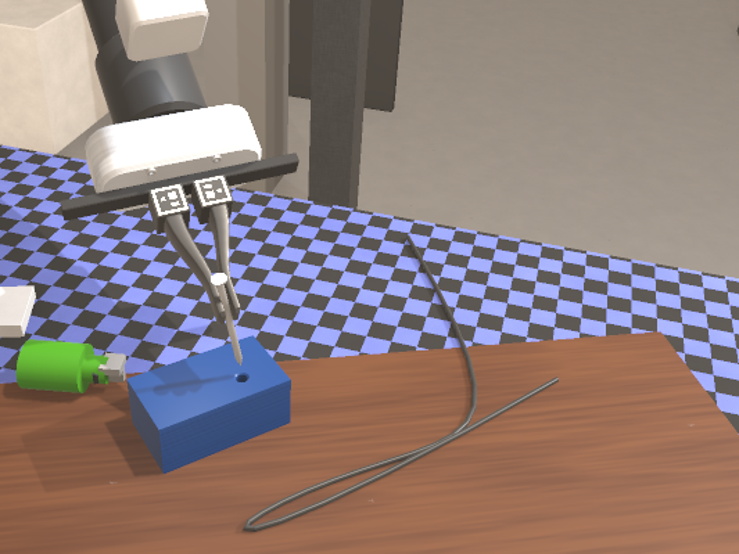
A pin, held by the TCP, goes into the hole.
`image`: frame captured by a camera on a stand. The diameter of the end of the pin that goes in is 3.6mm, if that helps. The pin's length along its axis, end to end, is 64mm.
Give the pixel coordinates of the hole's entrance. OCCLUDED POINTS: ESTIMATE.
[241, 377]
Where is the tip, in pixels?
[240, 365]
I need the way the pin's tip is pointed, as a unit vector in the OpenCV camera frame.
[0.08, 0.71, 0.70]
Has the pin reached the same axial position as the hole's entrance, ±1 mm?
no
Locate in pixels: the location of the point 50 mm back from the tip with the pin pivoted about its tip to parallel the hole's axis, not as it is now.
[238, 288]
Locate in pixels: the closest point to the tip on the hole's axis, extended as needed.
[241, 366]
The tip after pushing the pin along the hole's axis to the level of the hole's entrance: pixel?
[240, 375]
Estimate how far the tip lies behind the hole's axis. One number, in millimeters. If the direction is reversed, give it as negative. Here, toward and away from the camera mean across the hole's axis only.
+1.3
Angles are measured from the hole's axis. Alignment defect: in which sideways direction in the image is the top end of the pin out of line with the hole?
Left
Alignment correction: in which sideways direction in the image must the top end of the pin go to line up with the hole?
Right
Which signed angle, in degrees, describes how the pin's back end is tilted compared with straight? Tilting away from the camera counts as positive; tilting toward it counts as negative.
-9°
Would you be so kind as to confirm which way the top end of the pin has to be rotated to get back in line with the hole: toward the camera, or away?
Away
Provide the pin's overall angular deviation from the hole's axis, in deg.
12 degrees
